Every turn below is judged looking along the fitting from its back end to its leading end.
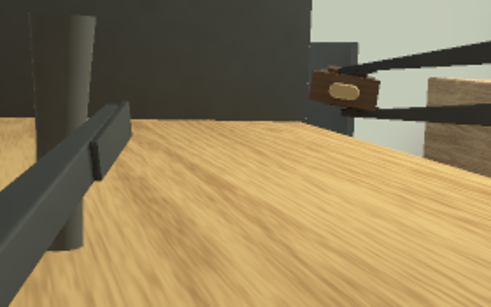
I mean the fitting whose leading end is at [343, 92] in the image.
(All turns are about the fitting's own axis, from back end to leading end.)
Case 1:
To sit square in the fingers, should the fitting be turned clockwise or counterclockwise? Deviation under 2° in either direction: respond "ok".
Clockwise
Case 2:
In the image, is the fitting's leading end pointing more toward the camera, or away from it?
Toward
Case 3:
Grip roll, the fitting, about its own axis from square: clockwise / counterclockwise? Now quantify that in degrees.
12.2° counterclockwise
